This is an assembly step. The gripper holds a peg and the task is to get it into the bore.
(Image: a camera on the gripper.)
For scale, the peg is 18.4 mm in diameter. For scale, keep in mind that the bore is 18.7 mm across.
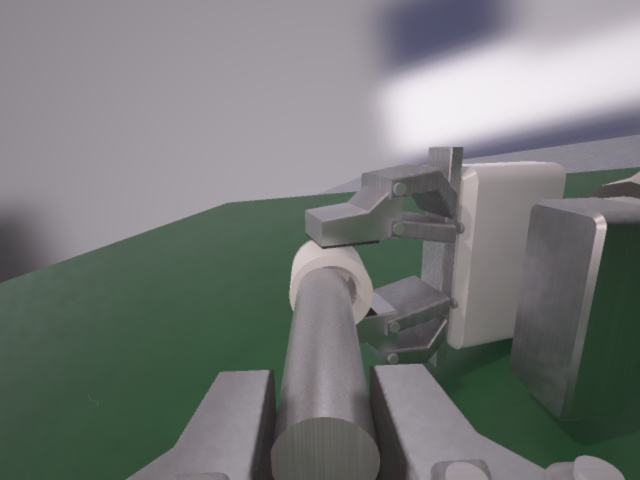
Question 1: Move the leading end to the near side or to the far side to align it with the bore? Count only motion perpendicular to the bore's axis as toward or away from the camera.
Far side
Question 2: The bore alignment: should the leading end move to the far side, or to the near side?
Far side
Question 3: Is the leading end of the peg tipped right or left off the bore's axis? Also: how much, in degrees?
Right, 2 degrees
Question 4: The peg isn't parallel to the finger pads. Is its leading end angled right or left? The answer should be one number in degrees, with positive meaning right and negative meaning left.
2
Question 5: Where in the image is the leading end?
(323, 292)
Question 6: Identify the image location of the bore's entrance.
(331, 295)
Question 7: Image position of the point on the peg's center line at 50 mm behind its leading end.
(323, 385)
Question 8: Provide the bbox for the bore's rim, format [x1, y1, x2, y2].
[305, 270, 357, 318]
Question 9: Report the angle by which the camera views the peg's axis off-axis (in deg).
24 degrees
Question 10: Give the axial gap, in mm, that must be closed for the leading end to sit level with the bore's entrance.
1 mm
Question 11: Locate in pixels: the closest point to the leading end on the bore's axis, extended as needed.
(331, 295)
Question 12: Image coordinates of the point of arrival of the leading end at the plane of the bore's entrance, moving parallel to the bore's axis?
(322, 291)
